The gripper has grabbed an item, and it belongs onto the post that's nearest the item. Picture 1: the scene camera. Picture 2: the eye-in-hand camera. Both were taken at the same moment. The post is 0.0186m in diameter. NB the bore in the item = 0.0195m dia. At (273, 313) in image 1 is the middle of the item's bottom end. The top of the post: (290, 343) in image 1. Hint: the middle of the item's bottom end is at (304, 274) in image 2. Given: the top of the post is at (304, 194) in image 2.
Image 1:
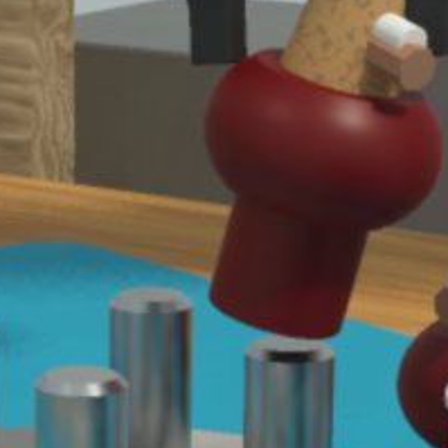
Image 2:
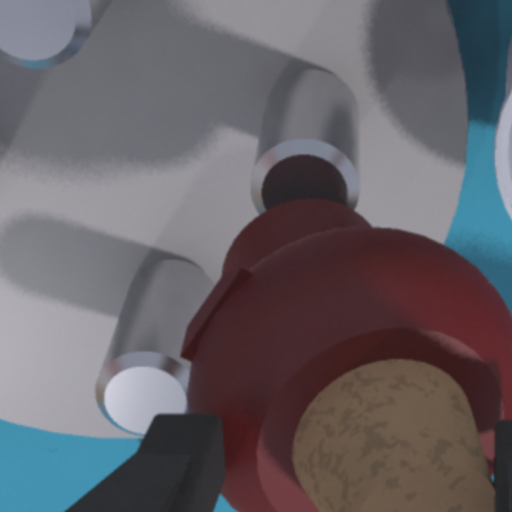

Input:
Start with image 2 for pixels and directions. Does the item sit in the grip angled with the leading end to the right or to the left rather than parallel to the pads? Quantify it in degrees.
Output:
Left, 20°

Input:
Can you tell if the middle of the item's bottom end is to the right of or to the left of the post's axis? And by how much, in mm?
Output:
Right, 1.2 mm

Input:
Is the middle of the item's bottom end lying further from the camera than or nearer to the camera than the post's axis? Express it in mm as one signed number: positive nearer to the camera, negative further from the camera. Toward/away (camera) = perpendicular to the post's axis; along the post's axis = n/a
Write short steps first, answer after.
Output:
Image 2: leading end at (304, 274), post at (304, 194)
Image 1: leading end at (273, 313), post at (290, 343)
Let g be the gap along the axis, d the offset away from image 2's camera, and s the offset to the right in image 2
s ≈ 1.2 mm
In image 2 it looks 13.5 mm out along the axis: 0.41 g + 0.91 d - 0.01 s = 13.5
In image 1 it looks 5.9 mm out along the axis: 0.97 g - 0.22 d - 0.1 s = 5.9
Solving: g = 8.7 mm, d = 10.9 mm
Final answer: -10.9

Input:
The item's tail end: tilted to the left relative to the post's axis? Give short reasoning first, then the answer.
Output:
Leading end at (304, 274)
50 mm back along its center line: (383, 438)
If it were straight, that would be at (289, 450)
The difference has a component of 92.5 px to the right
At about 7.56 px/mm, that's 92.5 / 7.56 = 12.2 mm
Its tail end leans asin(12.2 / 50) = 14° that way, so its leading end points to the left
Final answer: No

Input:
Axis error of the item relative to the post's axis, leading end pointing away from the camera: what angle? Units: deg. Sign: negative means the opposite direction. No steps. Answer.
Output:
+2

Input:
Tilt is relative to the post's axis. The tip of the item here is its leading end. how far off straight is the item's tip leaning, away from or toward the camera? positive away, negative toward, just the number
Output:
+2°
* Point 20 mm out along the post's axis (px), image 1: (292, 248)
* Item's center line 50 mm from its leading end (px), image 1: (340, 78)
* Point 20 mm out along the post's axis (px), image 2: (299, 246)
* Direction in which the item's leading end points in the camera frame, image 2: [-0.32, -0.41, 0.85]
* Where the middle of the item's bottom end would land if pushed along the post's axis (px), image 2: (306, 251)
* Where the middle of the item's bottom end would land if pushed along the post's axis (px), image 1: (273, 354)

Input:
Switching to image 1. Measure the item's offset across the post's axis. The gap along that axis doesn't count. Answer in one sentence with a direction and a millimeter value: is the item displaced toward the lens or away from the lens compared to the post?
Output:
It is displaced 10.4 mm toward the lens.

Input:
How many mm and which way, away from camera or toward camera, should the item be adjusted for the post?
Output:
10.4 mm away from the camera.

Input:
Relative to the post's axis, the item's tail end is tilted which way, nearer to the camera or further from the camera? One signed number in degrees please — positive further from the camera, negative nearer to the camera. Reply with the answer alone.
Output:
-4

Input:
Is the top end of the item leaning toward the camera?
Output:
Yes
